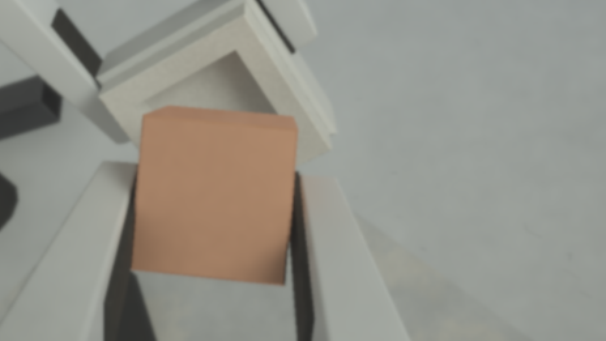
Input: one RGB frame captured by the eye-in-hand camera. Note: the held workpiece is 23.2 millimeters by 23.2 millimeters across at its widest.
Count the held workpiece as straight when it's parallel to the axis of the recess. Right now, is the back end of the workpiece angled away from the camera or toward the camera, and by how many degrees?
Toward the camera, 24 degrees

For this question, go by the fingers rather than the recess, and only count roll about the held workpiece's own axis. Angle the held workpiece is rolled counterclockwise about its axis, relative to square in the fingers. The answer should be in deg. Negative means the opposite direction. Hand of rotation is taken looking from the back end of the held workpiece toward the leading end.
-1

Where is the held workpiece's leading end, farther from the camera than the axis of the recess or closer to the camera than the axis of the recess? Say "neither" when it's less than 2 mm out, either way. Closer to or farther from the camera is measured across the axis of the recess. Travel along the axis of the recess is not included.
Closer

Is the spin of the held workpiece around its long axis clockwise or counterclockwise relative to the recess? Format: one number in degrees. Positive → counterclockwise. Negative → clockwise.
-35

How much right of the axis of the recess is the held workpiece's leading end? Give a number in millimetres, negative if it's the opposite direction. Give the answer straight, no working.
2.6

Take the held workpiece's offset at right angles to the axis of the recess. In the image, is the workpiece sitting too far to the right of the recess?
Yes

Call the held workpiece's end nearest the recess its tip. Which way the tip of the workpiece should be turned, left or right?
It should be turned to the left.

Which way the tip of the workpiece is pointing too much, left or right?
It points too much to the right.
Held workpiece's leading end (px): [225, 172]
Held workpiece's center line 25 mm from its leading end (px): [215, 195]
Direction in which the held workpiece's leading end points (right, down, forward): [0.08, 0.00, 1.00]
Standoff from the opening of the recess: 23.5 mm
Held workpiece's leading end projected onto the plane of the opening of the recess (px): [228, 113]
